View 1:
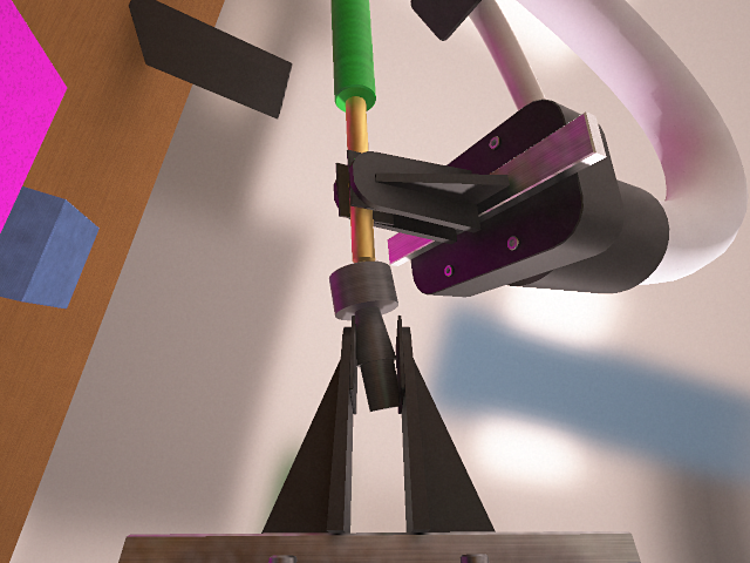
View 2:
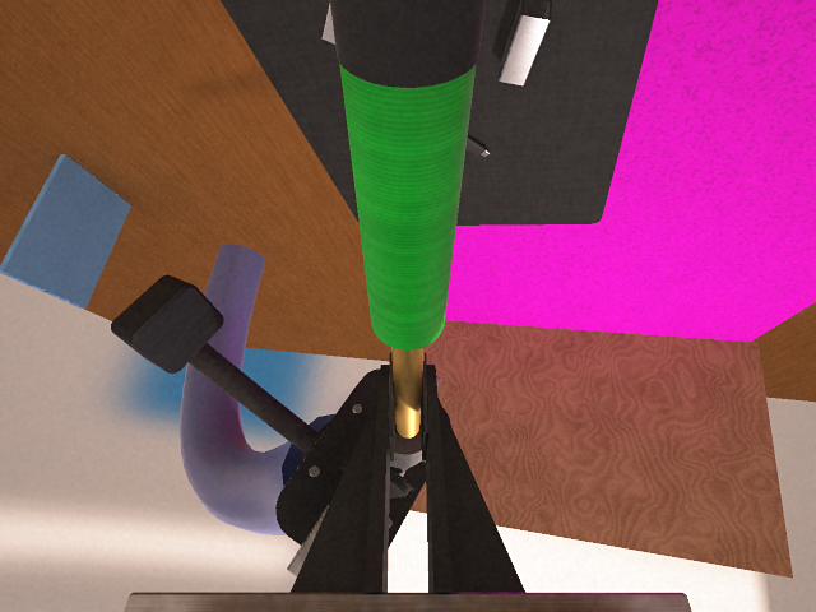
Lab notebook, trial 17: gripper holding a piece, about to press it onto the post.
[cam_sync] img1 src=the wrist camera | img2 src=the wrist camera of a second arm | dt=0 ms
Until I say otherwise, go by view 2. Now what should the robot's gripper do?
Tilt the piece's rear end 7° to the right and 5° away from the viewer, pivoting on its leading end. Shift the piece 1.0 mm to the right and 2.2 mm toward the viewer. Then push it straight on.
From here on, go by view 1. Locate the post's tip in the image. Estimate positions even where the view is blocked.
(364, 263)
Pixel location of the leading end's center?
(359, 273)
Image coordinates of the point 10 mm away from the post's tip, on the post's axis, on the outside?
(365, 294)
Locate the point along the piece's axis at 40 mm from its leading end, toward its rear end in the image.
(385, 406)
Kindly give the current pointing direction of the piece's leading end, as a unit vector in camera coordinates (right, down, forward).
[-0.19, -0.93, 0.32]
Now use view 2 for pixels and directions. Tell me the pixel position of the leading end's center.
(405, 425)
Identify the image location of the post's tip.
(407, 427)
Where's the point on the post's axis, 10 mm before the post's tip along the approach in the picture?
(407, 438)
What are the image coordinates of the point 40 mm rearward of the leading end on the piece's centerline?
(393, 469)
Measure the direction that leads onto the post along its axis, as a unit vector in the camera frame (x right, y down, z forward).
[0.00, -0.58, -0.81]
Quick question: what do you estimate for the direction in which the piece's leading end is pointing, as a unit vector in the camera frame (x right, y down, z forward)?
[0.12, -0.65, -0.75]
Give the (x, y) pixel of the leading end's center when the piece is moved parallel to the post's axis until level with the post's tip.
(404, 421)
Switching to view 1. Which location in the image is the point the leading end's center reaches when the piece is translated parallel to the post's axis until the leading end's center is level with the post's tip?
(359, 262)
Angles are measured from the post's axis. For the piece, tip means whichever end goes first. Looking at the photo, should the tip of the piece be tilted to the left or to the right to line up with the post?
To the right.
